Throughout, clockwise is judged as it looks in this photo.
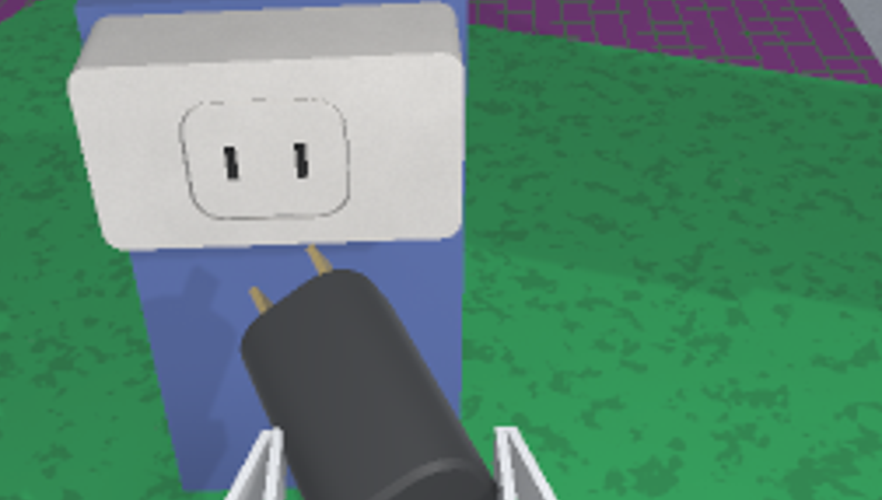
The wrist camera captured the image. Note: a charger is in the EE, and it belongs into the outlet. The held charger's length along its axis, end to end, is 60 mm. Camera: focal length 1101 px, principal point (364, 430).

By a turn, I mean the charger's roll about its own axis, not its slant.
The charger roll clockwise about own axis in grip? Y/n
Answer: no
